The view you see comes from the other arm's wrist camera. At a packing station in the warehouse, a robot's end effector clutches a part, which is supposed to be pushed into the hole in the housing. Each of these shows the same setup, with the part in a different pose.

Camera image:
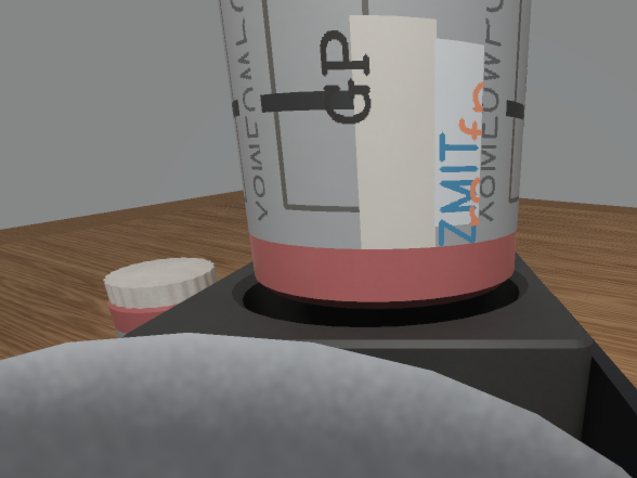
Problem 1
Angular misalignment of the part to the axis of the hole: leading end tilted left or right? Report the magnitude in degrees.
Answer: 0°
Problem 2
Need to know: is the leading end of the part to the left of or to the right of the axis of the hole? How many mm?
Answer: right, 0.9 mm
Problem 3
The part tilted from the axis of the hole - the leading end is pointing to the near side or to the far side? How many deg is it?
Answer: 0°
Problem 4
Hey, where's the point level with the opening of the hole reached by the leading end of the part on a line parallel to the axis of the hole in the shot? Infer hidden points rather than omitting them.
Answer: (388, 279)

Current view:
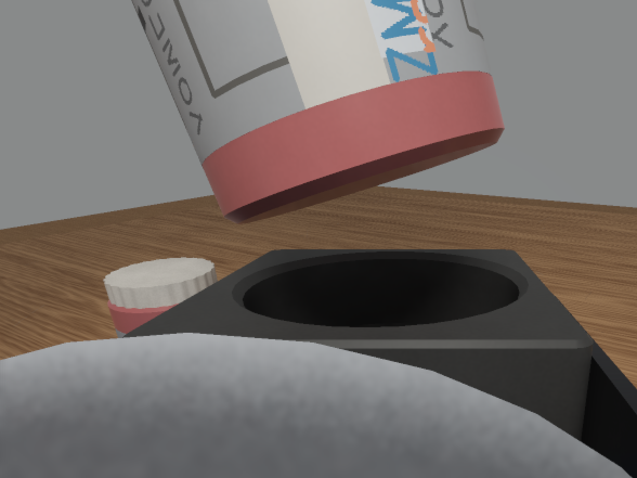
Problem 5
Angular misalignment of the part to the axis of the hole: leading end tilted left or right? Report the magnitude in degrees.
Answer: right, 16°
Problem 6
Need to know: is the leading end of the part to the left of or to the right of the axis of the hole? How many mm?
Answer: left, 2.6 mm
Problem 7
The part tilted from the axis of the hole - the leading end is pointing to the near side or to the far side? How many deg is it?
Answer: near side, 5°
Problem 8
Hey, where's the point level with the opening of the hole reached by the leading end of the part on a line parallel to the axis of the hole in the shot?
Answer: (374, 286)
